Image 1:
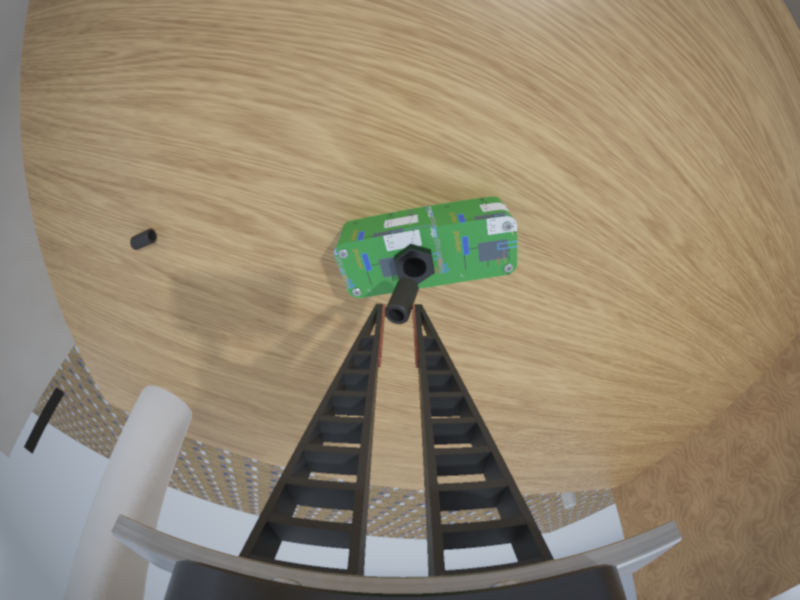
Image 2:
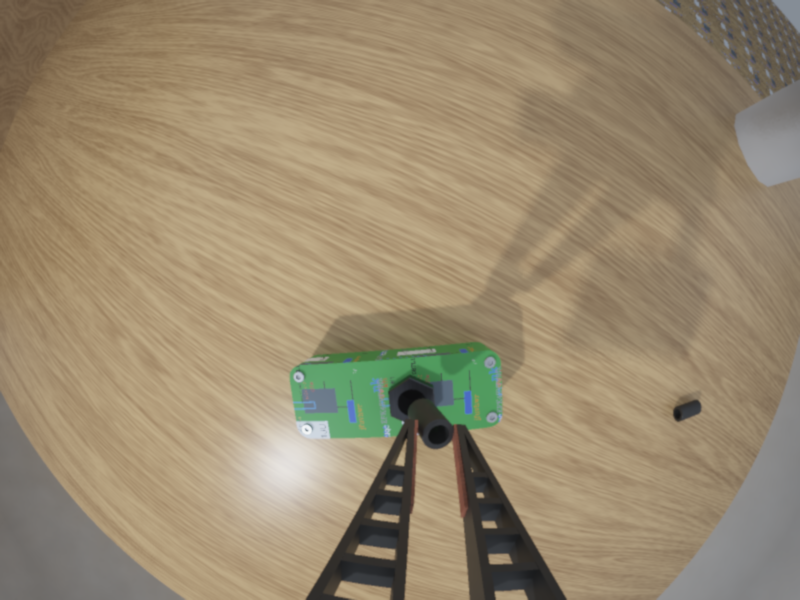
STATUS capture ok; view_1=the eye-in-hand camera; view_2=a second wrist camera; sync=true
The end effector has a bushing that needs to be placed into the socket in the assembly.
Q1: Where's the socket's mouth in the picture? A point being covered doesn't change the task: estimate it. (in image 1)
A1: [414, 267]
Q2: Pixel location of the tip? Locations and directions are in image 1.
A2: [407, 287]
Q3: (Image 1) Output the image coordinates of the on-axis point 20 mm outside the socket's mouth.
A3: [416, 290]
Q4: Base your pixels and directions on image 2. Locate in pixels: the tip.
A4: [421, 412]
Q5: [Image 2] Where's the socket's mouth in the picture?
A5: [411, 402]
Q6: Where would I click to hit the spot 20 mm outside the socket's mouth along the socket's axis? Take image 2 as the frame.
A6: [411, 419]
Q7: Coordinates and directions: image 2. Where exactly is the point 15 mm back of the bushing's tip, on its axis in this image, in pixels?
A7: [432, 427]
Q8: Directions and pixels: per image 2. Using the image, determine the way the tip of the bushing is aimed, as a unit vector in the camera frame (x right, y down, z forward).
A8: [-0.20, -0.04, 0.98]
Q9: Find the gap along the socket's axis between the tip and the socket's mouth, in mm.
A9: 15
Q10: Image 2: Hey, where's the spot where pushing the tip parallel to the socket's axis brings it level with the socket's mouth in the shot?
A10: [421, 400]
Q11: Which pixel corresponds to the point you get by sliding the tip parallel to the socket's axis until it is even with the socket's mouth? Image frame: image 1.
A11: [407, 270]
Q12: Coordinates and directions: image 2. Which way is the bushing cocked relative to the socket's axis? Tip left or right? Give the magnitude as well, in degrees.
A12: 14° left
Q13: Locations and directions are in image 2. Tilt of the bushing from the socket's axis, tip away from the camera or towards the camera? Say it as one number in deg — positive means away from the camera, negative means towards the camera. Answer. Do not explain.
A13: -2
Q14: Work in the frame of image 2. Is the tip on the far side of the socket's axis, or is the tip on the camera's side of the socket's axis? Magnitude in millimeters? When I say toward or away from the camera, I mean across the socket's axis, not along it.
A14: 1 mm to the camera's side
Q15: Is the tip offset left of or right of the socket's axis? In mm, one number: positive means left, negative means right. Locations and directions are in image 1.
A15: 4
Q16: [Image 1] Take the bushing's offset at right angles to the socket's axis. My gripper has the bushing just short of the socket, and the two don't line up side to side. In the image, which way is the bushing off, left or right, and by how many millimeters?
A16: Left, 4 mm
